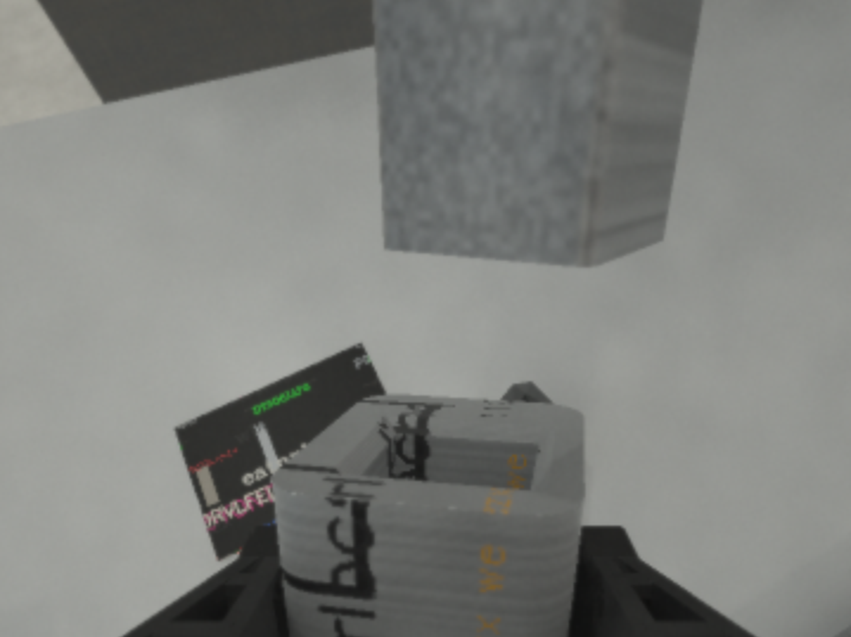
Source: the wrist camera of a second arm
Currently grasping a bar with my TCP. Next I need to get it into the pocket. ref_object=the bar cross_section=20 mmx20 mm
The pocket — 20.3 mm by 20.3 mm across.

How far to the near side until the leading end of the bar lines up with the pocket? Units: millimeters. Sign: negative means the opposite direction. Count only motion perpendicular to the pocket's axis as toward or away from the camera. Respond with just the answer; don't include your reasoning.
-11.0
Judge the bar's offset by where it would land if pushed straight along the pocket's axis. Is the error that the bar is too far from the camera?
No
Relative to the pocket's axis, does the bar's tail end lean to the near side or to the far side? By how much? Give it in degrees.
4.9° to the near side
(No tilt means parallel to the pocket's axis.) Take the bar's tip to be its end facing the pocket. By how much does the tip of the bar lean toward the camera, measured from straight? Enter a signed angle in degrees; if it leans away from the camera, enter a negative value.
-4.9°
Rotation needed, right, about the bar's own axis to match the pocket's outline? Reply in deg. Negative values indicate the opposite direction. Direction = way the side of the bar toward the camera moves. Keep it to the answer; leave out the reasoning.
21.2
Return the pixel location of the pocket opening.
[454, 447]
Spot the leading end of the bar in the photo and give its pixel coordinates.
[528, 243]
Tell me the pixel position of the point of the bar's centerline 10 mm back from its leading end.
[536, 114]
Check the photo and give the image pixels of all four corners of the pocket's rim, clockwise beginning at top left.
[395, 420], [540, 430], [530, 483], [351, 468]
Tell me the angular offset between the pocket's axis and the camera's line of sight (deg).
71.6
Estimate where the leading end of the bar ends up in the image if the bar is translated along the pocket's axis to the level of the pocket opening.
[511, 481]
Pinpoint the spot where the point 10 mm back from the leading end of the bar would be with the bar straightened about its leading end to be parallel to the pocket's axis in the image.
[537, 114]
